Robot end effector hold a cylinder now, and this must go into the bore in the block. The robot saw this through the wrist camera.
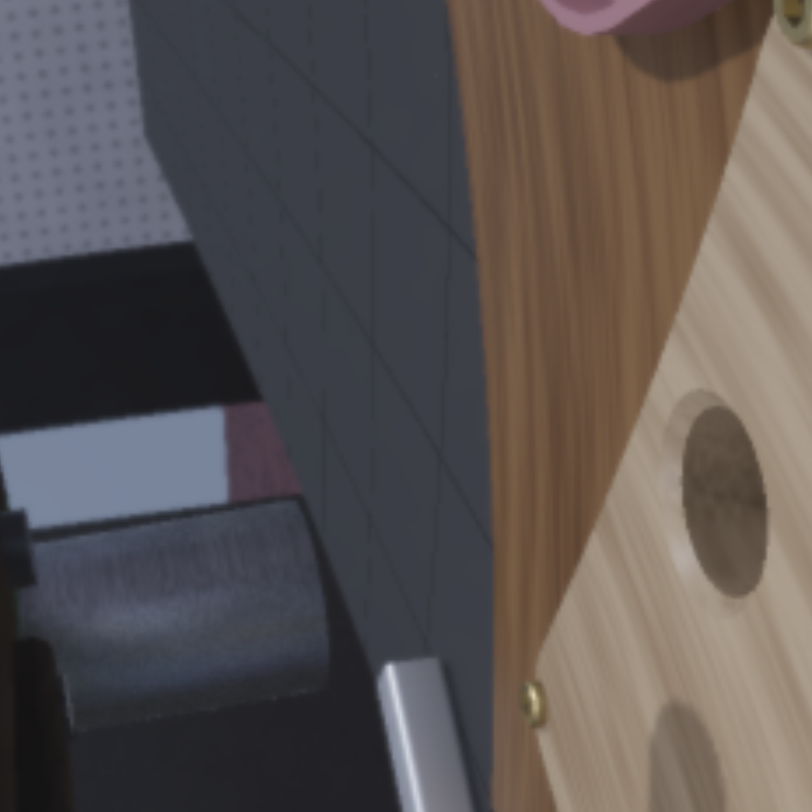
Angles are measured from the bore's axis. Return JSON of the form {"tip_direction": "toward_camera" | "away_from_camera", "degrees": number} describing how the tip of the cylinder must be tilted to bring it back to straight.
{"tip_direction": "away_from_camera", "degrees": 2}
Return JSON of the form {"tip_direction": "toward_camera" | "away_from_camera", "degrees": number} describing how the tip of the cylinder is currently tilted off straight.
{"tip_direction": "toward_camera", "degrees": 2}
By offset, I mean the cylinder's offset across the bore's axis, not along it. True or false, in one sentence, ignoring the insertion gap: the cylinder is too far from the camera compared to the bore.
True, it is too far from the camera.
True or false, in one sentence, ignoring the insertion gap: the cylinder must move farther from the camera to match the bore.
False, it must not move farther from the camera.
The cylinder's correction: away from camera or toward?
Toward the camera.
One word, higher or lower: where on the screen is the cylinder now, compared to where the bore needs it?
lower
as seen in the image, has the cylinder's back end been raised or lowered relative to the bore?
it's been lowered.
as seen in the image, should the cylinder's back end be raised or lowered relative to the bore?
it should be raised.
